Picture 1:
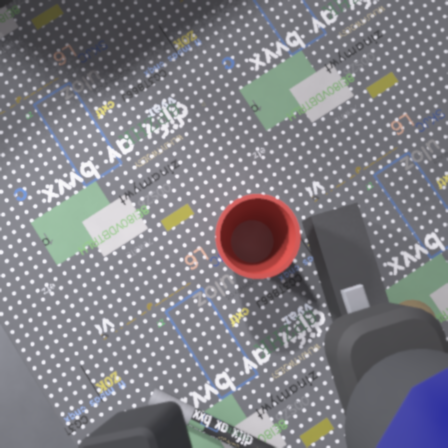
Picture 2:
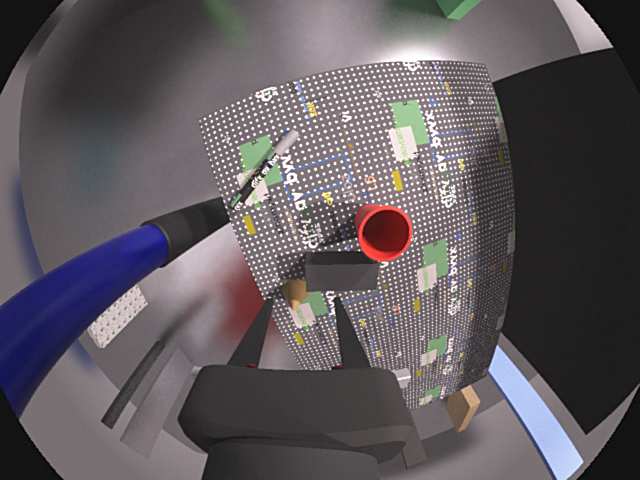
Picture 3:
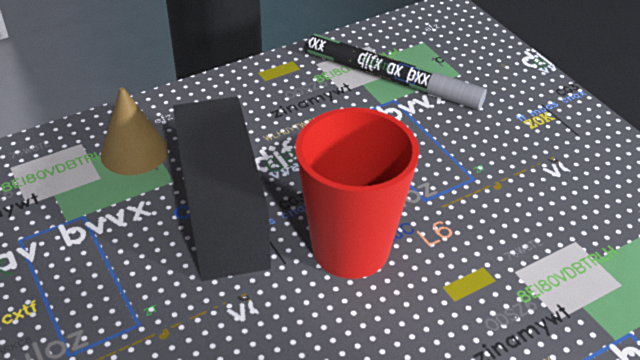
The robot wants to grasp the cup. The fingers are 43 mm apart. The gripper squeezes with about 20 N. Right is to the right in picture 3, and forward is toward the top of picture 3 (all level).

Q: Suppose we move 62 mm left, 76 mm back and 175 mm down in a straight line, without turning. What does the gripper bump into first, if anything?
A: The box
